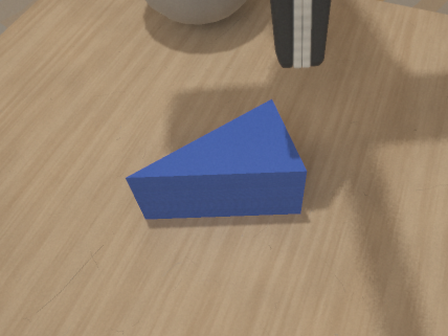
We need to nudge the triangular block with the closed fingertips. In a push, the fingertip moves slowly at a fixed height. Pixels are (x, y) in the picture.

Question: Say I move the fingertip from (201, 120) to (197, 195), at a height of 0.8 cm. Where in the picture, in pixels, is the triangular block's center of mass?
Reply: (238, 171)

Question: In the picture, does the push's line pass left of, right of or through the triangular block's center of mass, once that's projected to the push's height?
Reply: Left of it

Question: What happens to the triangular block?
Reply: It slides, and turns counterclockwise by about 30° (seen from above).
